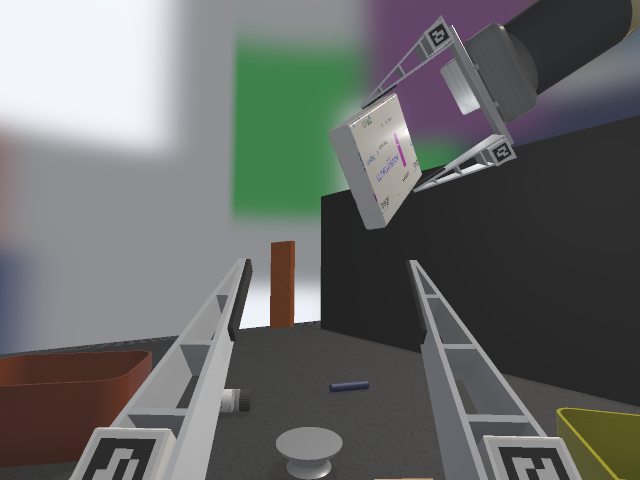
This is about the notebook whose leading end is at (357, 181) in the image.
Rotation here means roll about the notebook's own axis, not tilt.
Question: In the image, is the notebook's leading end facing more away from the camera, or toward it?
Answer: toward
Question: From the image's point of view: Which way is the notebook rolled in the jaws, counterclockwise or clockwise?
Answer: clockwise
